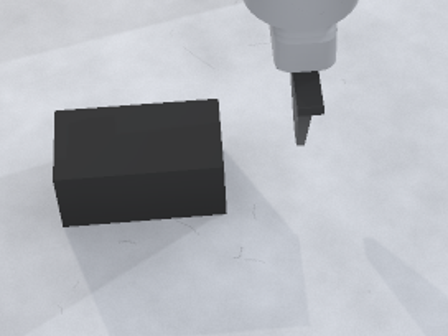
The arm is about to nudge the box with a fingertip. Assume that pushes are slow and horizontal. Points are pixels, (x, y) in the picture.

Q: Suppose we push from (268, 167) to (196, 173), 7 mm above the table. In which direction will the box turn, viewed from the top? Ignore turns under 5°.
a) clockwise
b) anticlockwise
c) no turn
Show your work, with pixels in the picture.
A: In the picture, it goes mostly left.
The center of mass is at (141, 162). Projected to the push's height, it's at (143, 177).
The push's line passes through the center of mass.
Pushing left, through the center of mass, slides it with almost no turn.
Answer: c
